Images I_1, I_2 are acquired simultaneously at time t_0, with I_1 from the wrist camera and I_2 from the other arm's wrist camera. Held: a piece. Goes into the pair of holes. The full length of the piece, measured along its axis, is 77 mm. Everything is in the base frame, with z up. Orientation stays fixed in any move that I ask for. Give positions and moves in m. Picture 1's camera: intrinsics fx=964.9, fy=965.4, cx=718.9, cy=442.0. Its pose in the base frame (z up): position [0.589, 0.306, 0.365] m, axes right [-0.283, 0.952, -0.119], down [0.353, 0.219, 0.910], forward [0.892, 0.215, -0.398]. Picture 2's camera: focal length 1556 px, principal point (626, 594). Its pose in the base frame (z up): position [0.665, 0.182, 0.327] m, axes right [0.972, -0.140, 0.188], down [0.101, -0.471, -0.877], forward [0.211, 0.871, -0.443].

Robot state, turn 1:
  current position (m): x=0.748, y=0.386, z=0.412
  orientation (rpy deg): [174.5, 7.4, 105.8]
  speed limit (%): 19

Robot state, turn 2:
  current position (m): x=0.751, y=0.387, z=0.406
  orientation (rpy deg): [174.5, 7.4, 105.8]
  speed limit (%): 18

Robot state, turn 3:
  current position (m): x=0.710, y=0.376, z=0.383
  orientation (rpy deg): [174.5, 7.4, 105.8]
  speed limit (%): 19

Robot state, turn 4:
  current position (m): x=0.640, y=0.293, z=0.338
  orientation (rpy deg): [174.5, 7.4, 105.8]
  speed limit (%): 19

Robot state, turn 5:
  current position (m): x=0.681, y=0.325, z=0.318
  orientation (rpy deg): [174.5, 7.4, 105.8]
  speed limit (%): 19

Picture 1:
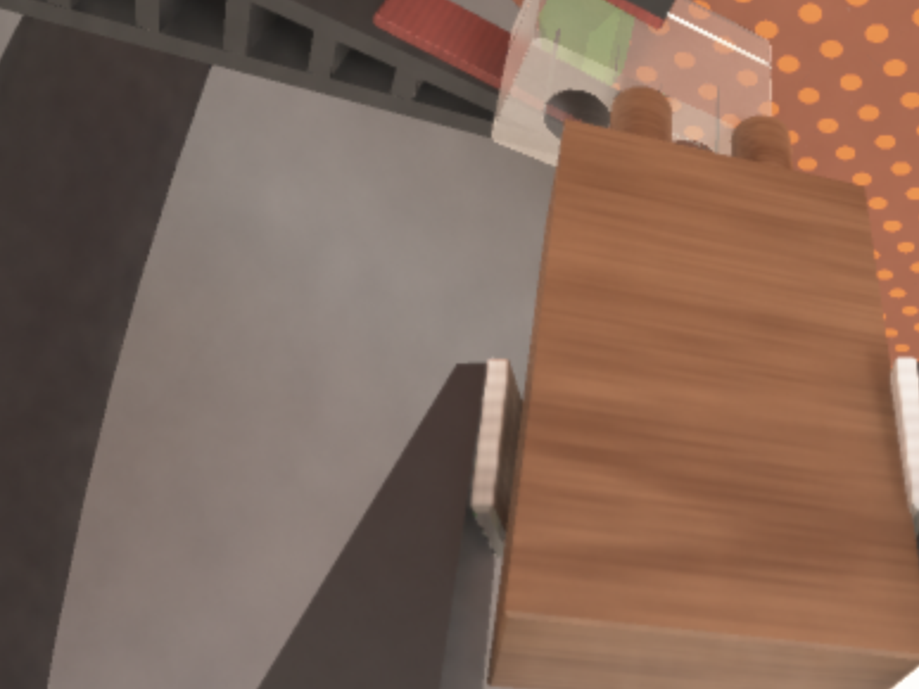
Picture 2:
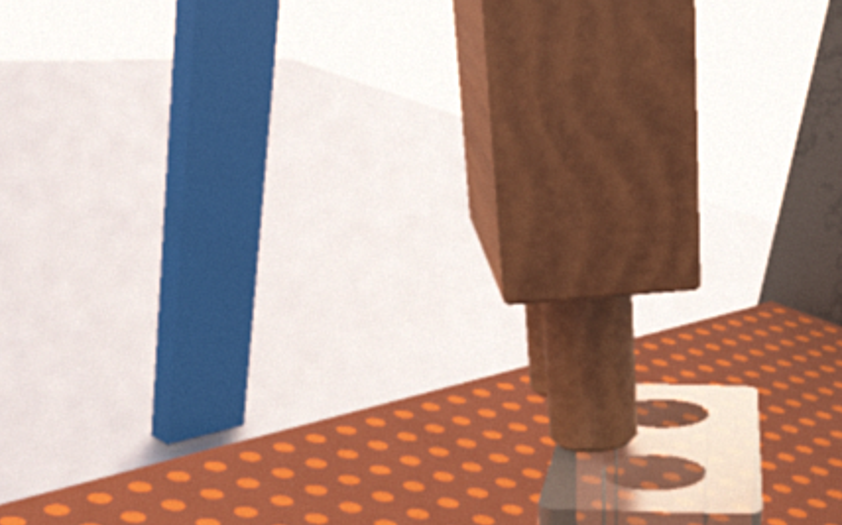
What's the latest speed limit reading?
19%
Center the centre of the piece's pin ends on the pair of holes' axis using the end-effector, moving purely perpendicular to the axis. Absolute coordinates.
x=0.687, y=0.317, z=0.320
